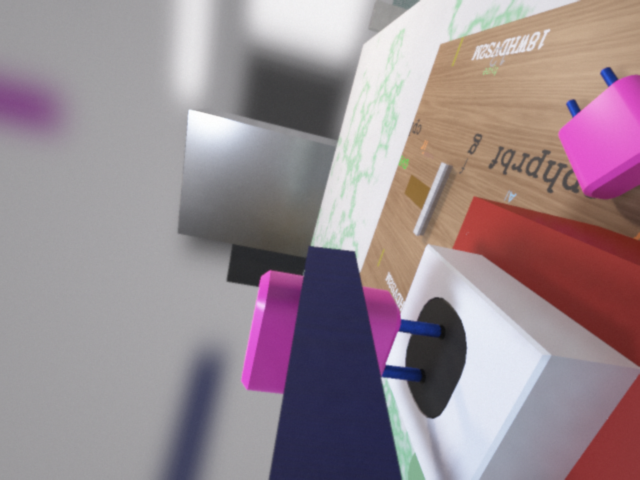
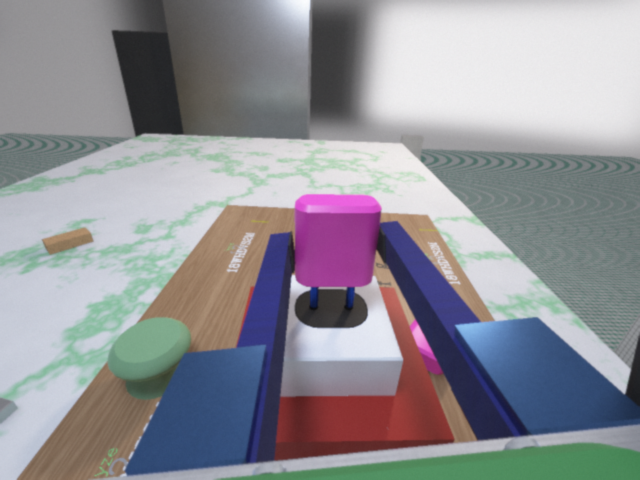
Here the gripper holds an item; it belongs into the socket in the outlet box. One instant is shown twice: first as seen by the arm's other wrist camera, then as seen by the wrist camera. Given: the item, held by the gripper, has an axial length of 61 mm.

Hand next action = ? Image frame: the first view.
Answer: It's lined up and straight, so push it straight in.

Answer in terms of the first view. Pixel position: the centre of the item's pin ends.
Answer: x=428, y=353

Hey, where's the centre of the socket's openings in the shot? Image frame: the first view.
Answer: x=431, y=354

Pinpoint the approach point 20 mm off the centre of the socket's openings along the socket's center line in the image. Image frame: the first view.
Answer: x=377, y=346

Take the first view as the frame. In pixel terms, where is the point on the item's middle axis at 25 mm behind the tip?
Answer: x=359, y=344

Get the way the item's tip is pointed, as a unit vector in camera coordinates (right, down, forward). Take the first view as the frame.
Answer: [0.97, 0.19, 0.16]

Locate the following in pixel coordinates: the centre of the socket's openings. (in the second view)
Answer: x=331, y=307

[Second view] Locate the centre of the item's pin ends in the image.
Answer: x=331, y=305

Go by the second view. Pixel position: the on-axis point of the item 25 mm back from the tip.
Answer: x=334, y=266

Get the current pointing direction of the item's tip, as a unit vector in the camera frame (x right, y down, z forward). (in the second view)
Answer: [-0.03, 0.88, 0.47]

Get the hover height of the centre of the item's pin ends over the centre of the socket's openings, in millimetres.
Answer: 1

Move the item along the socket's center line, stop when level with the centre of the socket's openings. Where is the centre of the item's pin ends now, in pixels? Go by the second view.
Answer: x=331, y=307

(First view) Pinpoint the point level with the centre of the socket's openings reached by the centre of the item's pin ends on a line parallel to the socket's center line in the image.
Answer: x=431, y=354
